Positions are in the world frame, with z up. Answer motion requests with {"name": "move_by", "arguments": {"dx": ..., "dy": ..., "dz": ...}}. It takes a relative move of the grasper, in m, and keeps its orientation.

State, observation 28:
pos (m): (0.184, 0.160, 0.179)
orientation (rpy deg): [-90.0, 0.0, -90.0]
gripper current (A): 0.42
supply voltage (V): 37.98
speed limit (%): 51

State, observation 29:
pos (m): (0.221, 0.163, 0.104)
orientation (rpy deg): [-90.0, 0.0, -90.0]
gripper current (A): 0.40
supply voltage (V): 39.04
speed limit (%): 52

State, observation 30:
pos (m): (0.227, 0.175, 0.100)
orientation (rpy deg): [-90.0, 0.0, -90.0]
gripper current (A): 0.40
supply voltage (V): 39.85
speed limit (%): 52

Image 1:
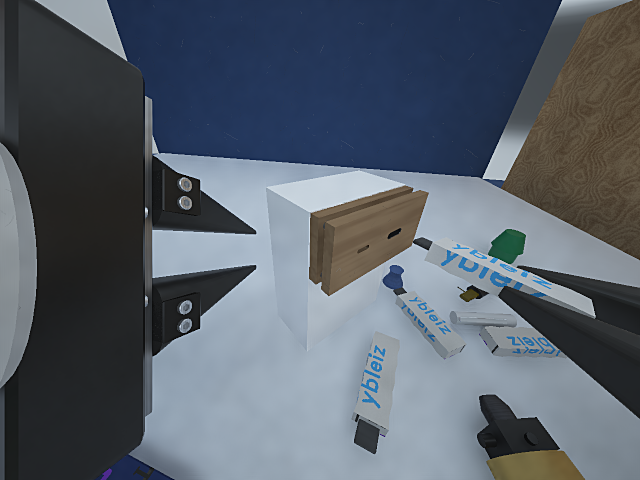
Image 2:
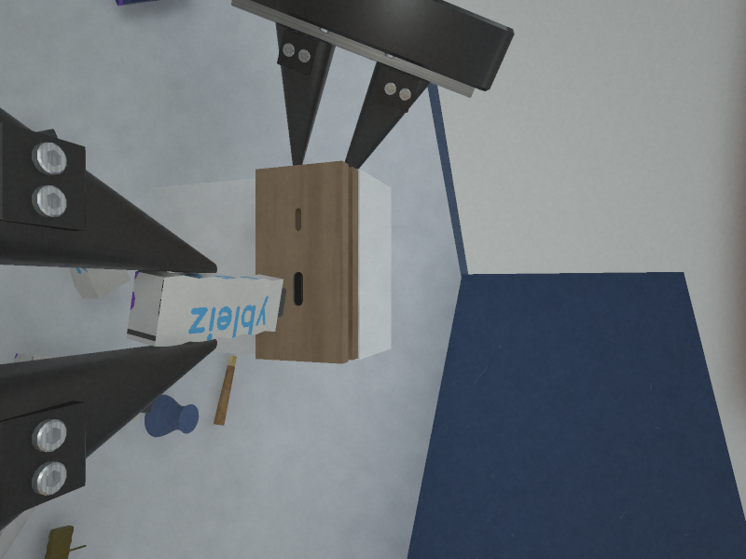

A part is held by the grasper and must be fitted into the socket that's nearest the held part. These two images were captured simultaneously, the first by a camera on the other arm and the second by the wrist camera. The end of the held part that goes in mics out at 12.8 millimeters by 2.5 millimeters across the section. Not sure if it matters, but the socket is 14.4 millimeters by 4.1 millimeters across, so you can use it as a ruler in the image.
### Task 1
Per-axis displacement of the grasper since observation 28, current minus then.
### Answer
(0.043, 0.015, -0.079)
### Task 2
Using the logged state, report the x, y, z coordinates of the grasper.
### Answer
(0.227, 0.175, 0.100)
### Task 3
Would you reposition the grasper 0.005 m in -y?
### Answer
{"name": "move_by", "arguments": {"dx": 0.000, "dy": -0.005, "dz": 0.000}}
